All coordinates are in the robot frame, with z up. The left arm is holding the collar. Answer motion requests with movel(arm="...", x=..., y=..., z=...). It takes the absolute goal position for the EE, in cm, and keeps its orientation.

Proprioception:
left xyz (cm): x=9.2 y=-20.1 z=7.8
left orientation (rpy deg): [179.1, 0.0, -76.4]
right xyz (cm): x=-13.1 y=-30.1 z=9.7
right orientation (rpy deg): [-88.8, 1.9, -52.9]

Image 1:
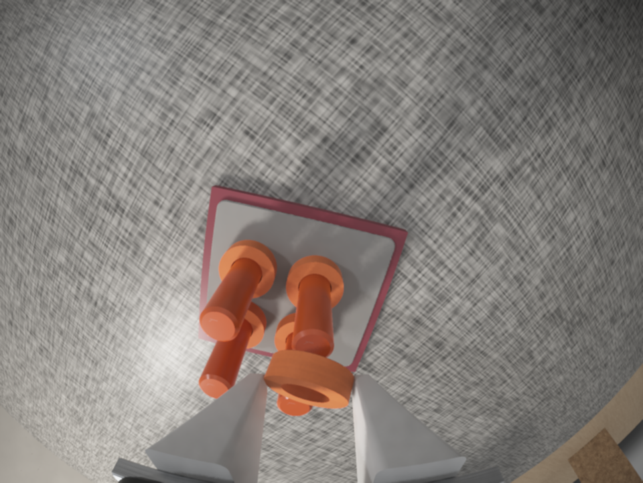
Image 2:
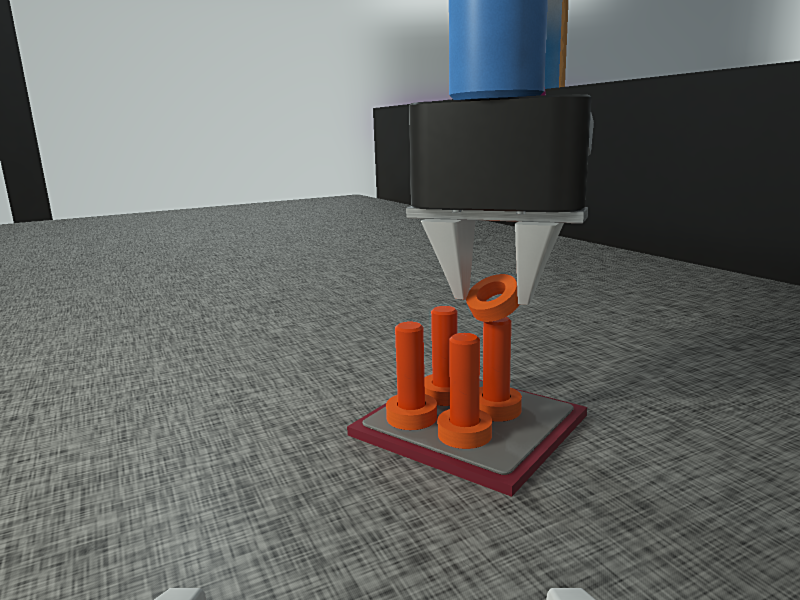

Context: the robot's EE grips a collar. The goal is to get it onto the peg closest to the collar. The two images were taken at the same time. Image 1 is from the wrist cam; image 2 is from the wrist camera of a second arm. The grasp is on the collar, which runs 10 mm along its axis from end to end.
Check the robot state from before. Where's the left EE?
x=9.2 y=-20.1 z=7.8
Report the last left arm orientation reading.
[179.1, 0.0, -76.4]
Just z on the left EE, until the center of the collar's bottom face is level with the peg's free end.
movel(arm="left", x=9.2, y=-20.1, z=6.9)
